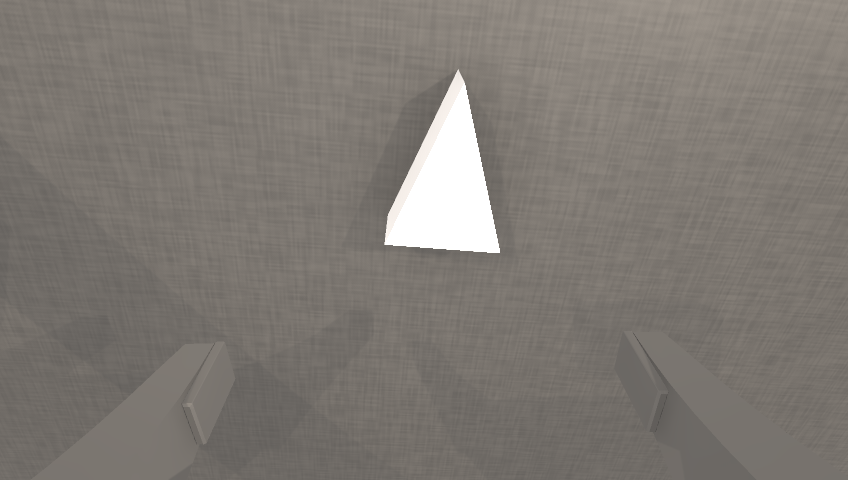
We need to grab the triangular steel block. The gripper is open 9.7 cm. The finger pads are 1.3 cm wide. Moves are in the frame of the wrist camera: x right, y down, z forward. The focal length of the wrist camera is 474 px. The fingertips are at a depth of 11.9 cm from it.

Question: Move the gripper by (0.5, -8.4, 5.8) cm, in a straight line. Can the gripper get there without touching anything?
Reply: Yes.

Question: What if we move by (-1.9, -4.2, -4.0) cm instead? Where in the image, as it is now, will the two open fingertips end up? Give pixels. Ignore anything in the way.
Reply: (19, 165) and (598, 151)

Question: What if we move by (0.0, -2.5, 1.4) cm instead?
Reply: (251, 258) and (597, 249)

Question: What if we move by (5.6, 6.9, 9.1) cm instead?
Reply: (441, 464) and (660, 458)

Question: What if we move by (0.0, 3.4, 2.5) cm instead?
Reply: (264, 451) and (584, 442)

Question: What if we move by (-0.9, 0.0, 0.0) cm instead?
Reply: (193, 359) and (580, 349)

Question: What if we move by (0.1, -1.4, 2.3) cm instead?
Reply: (264, 292) and (588, 284)

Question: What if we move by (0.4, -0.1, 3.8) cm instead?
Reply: (290, 327) and (583, 320)
